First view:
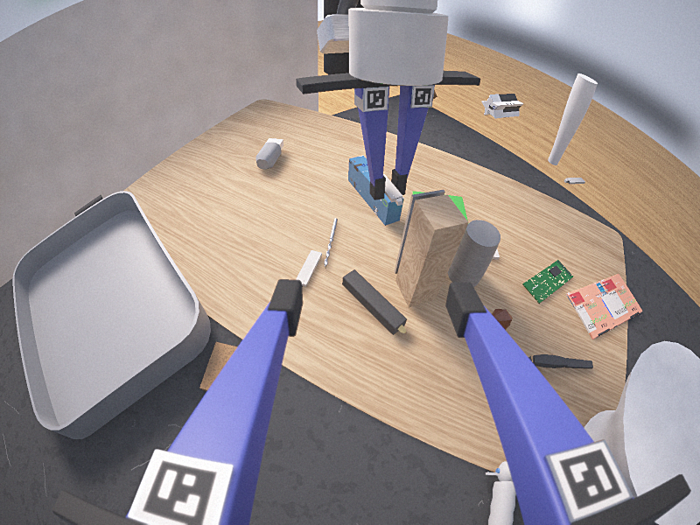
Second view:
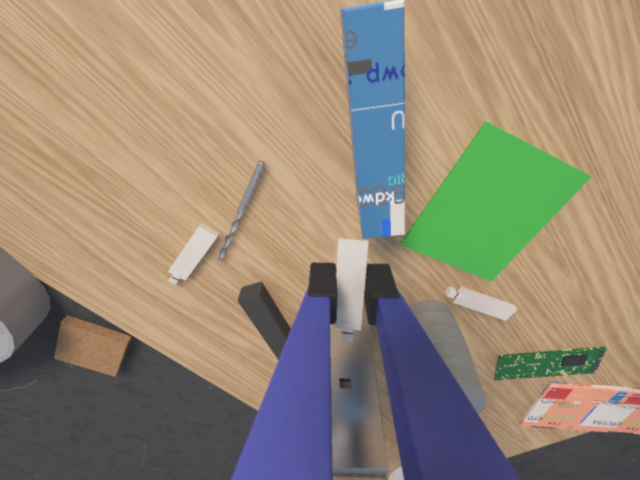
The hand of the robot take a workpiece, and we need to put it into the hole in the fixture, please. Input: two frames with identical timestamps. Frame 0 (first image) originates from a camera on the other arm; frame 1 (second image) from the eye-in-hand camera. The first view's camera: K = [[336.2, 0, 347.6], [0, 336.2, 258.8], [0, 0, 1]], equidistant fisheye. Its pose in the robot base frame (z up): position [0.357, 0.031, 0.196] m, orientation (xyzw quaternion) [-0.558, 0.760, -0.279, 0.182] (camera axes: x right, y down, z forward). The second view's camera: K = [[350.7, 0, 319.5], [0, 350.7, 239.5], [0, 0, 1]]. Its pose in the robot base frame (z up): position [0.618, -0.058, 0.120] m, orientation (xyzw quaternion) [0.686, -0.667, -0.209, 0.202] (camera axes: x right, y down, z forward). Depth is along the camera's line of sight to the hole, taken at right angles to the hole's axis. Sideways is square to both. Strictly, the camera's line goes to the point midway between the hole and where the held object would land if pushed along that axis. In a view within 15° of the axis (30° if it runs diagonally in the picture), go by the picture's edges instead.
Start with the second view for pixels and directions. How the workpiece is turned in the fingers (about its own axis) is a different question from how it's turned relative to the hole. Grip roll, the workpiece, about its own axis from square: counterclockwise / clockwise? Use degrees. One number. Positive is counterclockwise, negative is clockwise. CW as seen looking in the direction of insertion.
-8
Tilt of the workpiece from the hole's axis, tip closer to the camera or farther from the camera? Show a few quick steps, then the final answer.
If it were straight, the workpiece would be seen about 41° from end-on
It's seen about 48° from end-on
Its tail end leans 48 - 41 = 7° farther from the camera, so its tip points closer to the camera
Answer: Closer
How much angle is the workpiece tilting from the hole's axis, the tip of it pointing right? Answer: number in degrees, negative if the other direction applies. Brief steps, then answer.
Tip at (347, 338)
30 mm back along its center line: (351, 266)
If it were straight, that would be at (353, 273)
The difference has a component of 2.5 px left
At about 3.18 px/mm, that's 2.5 / 3.18 = 0.8 mm
Its tail end leans asin(0.8 / 30) = 2° that way, so its tip points right
Answer: +2
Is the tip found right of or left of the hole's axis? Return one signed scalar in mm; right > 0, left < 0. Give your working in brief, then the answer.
Tip at (347, 338), hole at (344, 383)
Gap along the axis ≈ 26.0 mm
Pushed straight in, it lands at (342, 381)
Its miss has a component of 2.1 px left
Scale that way ≈ 2.52 px/mm
Offset = 2.1 / 2.52 = 0.8 mm
Answer: -0.8
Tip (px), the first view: (400, 203)
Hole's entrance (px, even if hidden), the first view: (416, 226)
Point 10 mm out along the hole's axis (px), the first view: (410, 216)
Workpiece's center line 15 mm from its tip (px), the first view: (391, 192)
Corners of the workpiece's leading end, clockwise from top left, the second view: (342, 333), (353, 334), (352, 342), (341, 341)
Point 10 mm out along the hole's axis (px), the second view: (346, 367)
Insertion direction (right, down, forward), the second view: [-0.02, 0.83, 0.56]
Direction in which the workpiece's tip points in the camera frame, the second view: [-0.01, 0.89, 0.45]
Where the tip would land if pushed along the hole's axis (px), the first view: (415, 227)
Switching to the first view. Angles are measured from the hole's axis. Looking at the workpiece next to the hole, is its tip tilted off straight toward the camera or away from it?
Its tip is tilted off toward the camera.
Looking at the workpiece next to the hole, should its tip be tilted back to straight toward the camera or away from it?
Its tip should be tilted back away from the camera.
